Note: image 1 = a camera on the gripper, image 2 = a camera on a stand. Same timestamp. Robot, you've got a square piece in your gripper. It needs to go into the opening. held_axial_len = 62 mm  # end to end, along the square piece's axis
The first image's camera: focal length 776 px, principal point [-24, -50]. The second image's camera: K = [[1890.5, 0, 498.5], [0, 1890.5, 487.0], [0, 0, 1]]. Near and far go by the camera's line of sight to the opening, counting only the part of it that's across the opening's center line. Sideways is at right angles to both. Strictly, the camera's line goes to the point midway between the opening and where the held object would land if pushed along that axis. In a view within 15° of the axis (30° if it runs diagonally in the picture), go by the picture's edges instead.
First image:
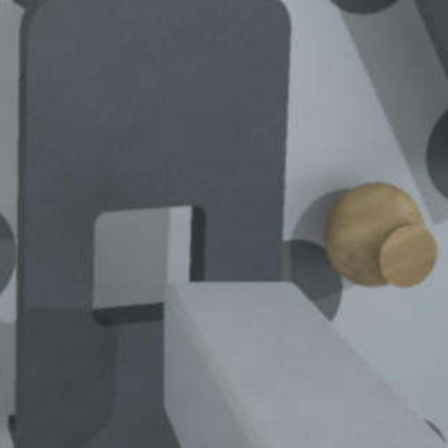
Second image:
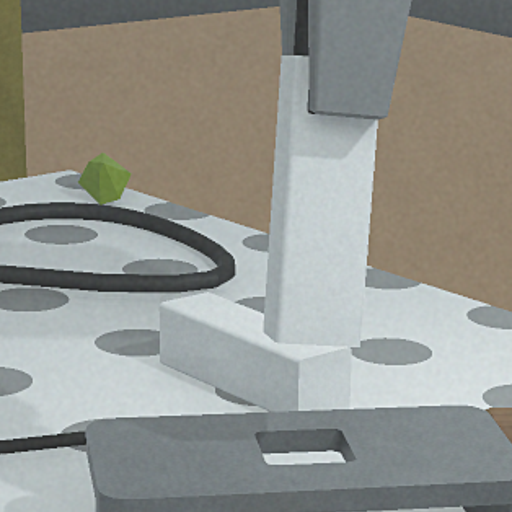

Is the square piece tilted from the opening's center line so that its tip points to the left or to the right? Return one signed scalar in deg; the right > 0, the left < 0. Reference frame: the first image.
5.1
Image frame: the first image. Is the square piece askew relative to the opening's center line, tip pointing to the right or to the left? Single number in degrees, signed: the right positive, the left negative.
5.1
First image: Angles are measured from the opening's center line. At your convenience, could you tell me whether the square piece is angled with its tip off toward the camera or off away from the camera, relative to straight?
Away
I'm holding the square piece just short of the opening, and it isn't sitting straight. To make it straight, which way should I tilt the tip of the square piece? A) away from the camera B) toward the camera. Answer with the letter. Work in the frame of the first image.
B
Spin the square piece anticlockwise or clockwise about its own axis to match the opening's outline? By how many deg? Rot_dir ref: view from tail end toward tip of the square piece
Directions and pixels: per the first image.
0.0 degrees
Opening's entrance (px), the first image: [150, 265]
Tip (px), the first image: [231, 349]
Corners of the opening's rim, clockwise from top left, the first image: [95, 212], [206, 204], [202, 316], [92, 327]
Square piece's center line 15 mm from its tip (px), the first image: [271, 411]
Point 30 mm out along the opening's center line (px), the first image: [237, 368]
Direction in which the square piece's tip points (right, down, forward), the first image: [0.00, 0.00, 1.00]
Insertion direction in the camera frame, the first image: [-0.18, -0.08, 0.98]
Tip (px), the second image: [310, 339]
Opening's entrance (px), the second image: [304, 446]
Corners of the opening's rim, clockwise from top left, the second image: [253, 431], [340, 428], [357, 461], [267, 465]
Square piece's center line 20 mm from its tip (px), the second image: [317, 250]
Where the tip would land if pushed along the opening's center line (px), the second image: [308, 447]
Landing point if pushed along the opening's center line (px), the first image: [155, 261]
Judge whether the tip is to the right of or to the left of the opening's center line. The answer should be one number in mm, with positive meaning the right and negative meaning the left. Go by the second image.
0.8
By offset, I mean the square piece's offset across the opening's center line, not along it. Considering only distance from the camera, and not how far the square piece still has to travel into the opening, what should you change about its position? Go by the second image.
Move it farther from the camera
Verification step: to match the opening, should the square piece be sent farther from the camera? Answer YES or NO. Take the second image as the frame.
YES
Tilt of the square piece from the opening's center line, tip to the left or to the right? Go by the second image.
Left
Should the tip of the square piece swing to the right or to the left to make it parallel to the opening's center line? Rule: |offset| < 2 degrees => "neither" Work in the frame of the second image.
Right
